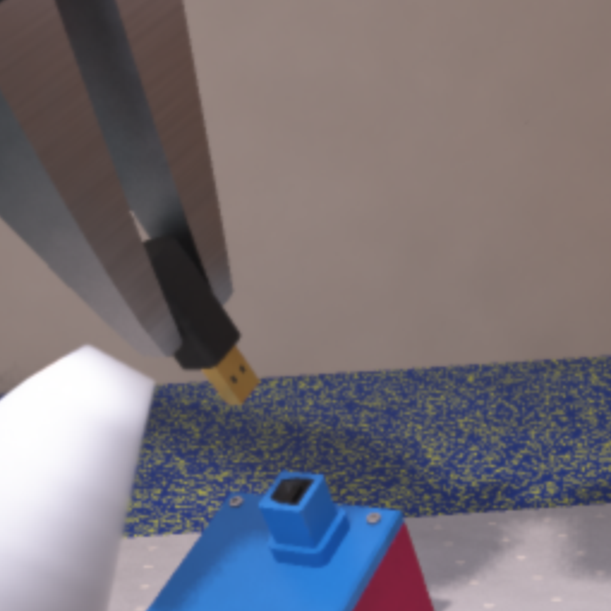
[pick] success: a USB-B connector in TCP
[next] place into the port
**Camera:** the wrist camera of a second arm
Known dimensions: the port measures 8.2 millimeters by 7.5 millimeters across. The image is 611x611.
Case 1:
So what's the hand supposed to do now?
Swing the USB-B connector's back end 11 degrees right and 6 degrees toward the camera, pivoting on its tip. Twist it 8 degrees counterclockwise, as seen from its back end. Move the USB-B connector 0.2 cm right and 0.1 cm away from the camera. Then slide it straight in.
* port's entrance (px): [290, 490]
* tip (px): [241, 393]
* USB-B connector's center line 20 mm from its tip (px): [192, 324]
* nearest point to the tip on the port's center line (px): [248, 388]
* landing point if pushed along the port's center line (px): [284, 495]
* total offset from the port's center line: 0.2 cm
